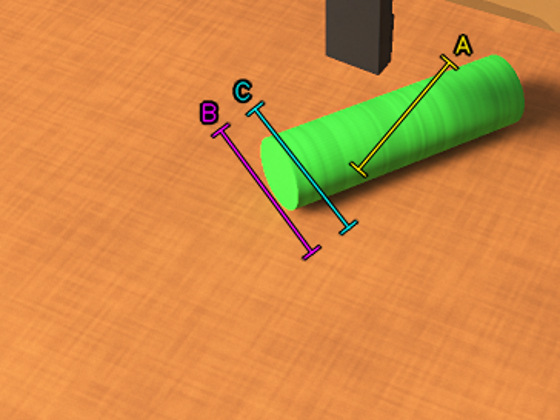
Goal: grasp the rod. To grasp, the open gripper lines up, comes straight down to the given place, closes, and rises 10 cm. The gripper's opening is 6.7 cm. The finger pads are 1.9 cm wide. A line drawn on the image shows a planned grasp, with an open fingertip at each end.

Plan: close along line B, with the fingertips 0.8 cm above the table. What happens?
It's held firmly, and lifts cleanly.
